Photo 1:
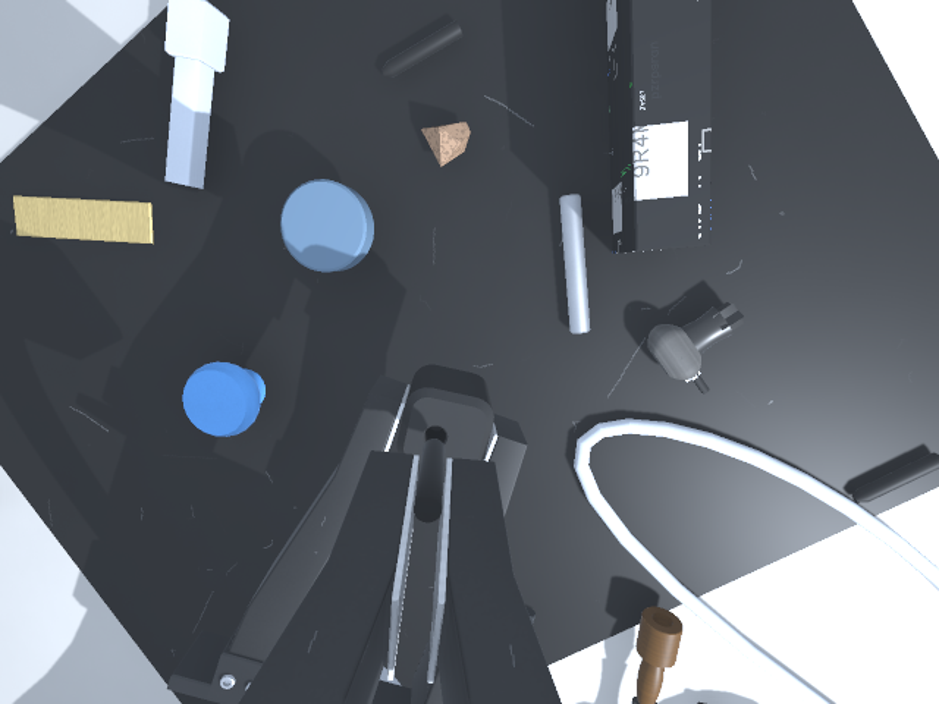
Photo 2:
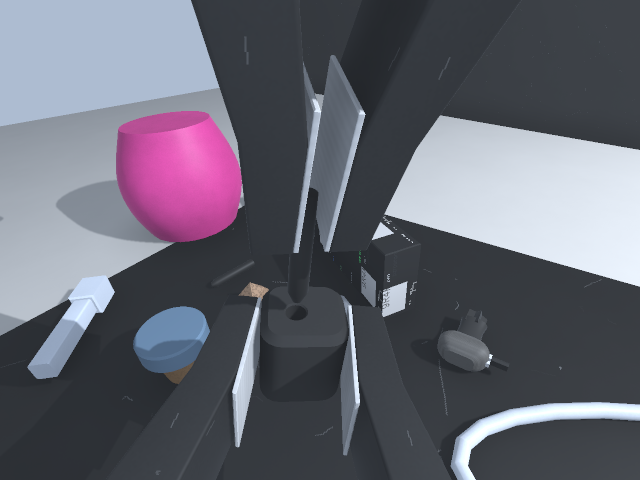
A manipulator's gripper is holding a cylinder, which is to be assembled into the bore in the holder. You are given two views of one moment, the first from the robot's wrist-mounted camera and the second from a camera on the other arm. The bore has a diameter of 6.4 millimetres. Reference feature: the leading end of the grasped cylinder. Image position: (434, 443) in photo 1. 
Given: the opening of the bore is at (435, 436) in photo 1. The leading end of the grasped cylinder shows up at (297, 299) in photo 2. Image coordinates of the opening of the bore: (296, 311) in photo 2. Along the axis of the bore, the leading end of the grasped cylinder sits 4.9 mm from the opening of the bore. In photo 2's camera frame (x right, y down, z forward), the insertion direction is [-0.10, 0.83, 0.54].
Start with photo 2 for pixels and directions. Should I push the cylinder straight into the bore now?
Yes. It's lined up and straight, so slide it straight in.
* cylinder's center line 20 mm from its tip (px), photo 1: (431, 477)
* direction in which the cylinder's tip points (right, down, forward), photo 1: [-0.03, -0.23, 0.97]
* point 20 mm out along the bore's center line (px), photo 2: (300, 258)
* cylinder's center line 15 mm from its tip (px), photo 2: (300, 258)
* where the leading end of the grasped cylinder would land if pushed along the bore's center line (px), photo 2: (296, 311)
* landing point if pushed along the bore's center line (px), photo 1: (435, 436)
